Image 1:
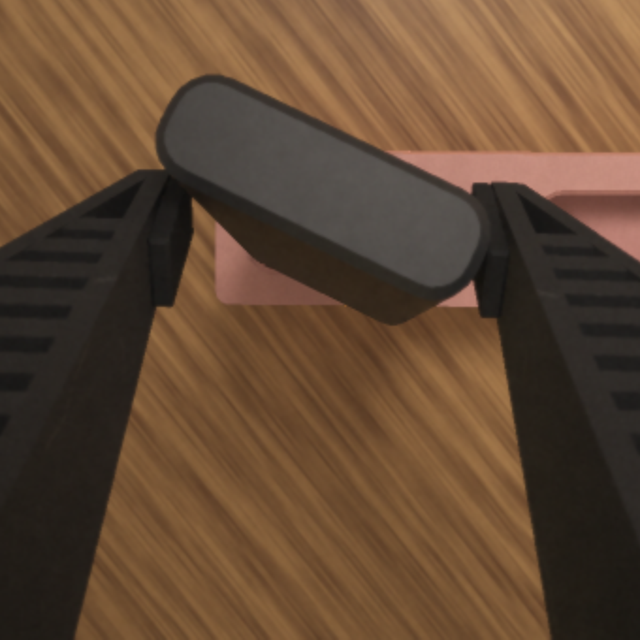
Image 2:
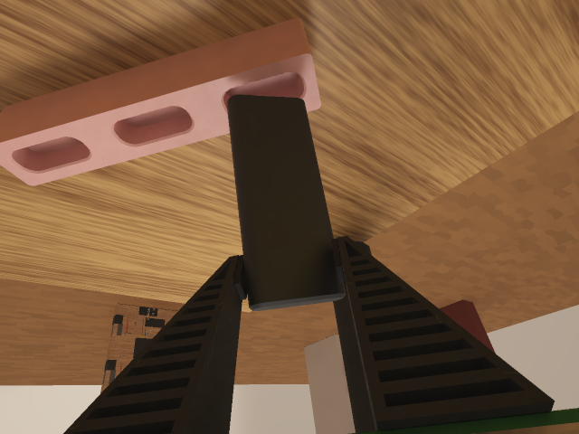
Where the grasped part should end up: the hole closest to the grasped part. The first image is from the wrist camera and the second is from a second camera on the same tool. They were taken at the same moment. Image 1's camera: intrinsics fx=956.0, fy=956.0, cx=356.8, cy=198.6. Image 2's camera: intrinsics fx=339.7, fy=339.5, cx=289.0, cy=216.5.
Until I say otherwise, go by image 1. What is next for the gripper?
Tilt the grasped part's rear end 13 degrees down in the image, pivoting on its tip. Roll it 26 degrees counterclockwise, as seen from its rear end. Shift the grasped part 1.6 mm right and 5.3 mm up in the image. Then guide it straight in.
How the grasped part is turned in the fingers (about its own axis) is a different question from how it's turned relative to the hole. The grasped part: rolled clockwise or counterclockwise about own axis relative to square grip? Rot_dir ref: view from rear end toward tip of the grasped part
clockwise
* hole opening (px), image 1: x=343, y=232
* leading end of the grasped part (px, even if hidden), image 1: x=334, y=265
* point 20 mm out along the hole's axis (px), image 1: x=341, y=242
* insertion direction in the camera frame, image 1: [0.01, -0.07, 1.00]
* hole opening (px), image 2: x=264, y=96
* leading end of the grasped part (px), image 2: x=266, y=103
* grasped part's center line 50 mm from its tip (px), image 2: x=281, y=195
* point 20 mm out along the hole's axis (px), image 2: x=267, y=121
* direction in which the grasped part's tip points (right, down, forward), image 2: [-0.15, -0.92, 0.36]
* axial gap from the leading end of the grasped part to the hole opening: 13.6 mm
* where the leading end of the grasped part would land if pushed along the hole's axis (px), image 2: x=264, y=86
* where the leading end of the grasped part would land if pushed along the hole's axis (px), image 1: x=336, y=256
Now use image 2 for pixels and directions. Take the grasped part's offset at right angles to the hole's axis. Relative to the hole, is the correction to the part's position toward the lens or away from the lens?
Away from the lens
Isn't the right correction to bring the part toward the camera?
No
